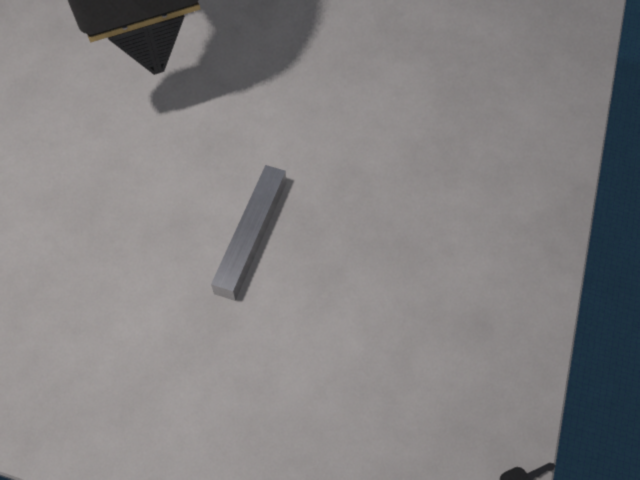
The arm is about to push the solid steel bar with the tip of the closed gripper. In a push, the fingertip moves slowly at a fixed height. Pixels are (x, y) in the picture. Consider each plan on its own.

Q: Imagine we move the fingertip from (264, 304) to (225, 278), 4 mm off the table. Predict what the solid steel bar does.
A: It slides, and turns clockwise by about 20° (seen from above).

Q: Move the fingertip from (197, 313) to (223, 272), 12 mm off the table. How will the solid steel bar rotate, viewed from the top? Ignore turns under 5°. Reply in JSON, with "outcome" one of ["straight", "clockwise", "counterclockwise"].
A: {"outcome": "straight"}

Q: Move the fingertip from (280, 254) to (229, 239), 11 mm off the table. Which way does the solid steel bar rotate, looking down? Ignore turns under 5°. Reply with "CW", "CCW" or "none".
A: CW

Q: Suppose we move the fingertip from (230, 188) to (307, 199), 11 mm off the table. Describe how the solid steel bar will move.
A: It slides, and turns clockwise by about 40° (seen from above).

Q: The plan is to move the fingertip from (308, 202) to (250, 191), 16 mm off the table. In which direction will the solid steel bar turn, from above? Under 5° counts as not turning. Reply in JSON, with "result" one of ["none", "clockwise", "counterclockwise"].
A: {"result": "counterclockwise"}

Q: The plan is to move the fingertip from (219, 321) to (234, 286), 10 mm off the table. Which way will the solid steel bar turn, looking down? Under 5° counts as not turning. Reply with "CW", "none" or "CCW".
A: none

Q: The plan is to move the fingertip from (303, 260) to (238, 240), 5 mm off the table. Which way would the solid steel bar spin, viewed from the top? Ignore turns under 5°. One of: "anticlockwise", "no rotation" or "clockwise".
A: clockwise

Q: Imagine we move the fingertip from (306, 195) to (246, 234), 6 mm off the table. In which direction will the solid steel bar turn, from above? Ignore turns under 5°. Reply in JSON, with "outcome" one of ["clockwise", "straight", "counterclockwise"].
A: {"outcome": "counterclockwise"}

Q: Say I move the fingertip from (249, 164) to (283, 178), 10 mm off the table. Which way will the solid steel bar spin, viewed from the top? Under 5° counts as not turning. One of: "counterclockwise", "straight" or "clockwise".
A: clockwise

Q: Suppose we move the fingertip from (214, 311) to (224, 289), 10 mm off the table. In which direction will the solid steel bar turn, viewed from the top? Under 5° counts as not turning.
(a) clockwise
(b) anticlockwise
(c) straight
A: c
